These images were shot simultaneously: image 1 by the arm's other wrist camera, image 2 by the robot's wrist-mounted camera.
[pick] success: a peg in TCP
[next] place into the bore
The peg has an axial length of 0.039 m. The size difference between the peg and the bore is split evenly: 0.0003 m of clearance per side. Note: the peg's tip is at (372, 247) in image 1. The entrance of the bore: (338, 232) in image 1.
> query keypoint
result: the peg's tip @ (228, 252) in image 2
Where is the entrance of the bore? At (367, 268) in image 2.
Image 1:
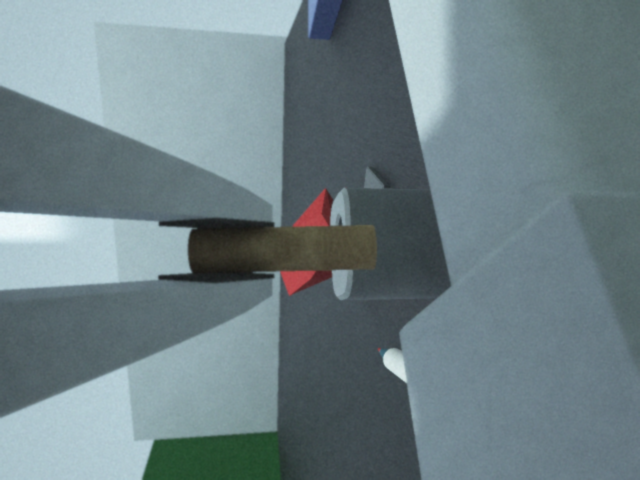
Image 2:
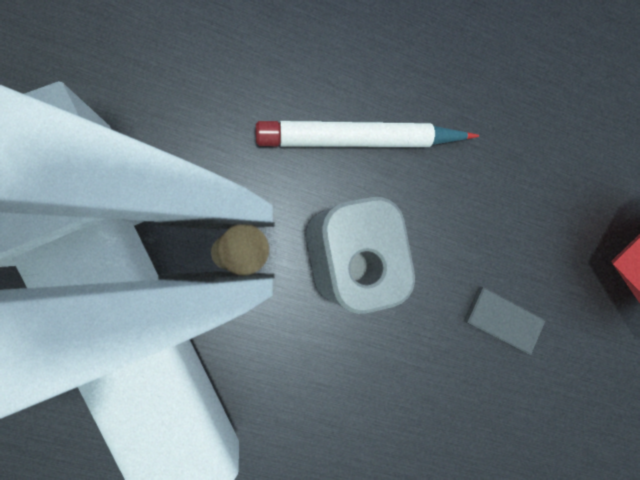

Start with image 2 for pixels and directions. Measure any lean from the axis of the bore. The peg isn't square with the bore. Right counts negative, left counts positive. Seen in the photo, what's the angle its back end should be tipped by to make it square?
6.2°
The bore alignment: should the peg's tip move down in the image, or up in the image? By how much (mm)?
4.8 mm down
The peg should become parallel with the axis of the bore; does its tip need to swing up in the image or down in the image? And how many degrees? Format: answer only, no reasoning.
1.2° up
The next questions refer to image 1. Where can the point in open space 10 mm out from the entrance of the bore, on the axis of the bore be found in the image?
(307, 232)
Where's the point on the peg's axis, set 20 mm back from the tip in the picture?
(281, 249)
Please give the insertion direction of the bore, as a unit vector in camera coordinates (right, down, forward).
[0.99, 0.00, 0.15]
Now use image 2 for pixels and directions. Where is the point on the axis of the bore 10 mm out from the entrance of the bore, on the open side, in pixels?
(378, 269)
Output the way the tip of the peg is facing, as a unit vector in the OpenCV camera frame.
[-0.29, 0.04, 0.96]
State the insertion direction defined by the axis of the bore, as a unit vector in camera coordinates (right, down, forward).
[-0.18, 0.02, 0.98]
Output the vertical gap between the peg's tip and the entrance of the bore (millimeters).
0.7
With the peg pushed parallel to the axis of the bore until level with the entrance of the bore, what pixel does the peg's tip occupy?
(229, 252)
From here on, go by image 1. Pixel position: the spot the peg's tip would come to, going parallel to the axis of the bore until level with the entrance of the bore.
(375, 247)
